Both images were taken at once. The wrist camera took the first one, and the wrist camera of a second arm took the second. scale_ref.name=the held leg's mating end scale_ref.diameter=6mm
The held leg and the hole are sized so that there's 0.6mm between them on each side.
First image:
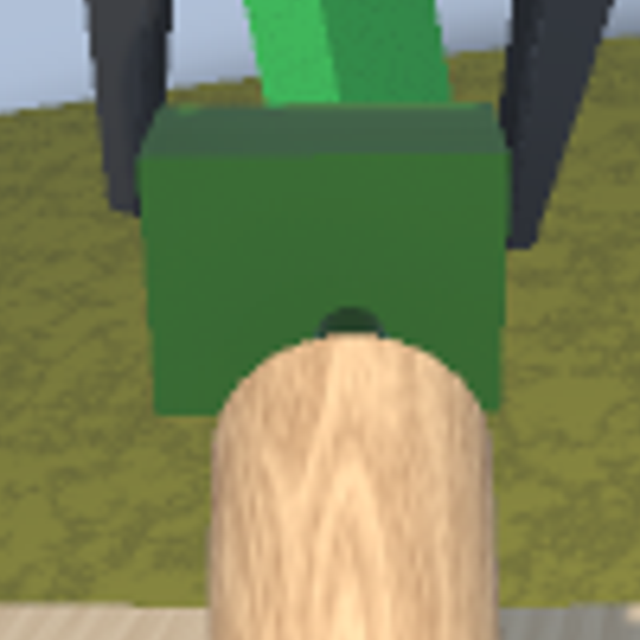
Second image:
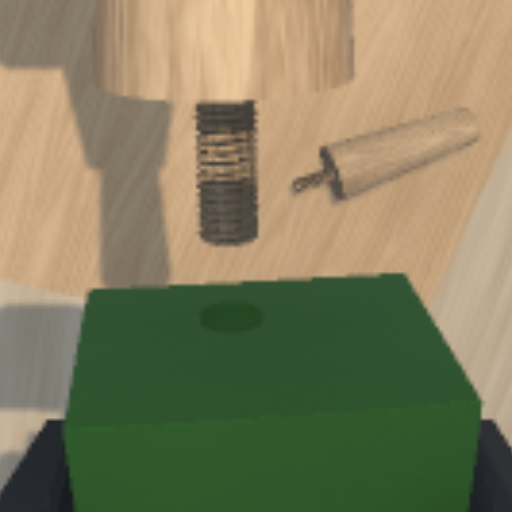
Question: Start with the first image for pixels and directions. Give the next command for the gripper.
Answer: It's lined up and straight, so guide it straight in.
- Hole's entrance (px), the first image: (350,339)
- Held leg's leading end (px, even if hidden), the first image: (350,378)
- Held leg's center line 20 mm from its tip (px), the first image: (352,487)
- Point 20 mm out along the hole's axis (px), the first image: (351,436)
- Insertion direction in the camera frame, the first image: [-0.02, -0.46, 0.89]
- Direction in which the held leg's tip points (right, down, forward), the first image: [-0.02, -0.46, 0.89]
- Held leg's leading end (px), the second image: (229,236)
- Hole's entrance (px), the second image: (231,316)
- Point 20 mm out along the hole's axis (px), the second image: (225,124)
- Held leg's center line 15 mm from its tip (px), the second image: (225,84)
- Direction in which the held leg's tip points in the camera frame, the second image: [0.01, 0.93, 0.37]
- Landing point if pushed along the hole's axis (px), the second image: (231,316)
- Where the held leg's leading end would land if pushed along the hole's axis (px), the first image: (350,339)
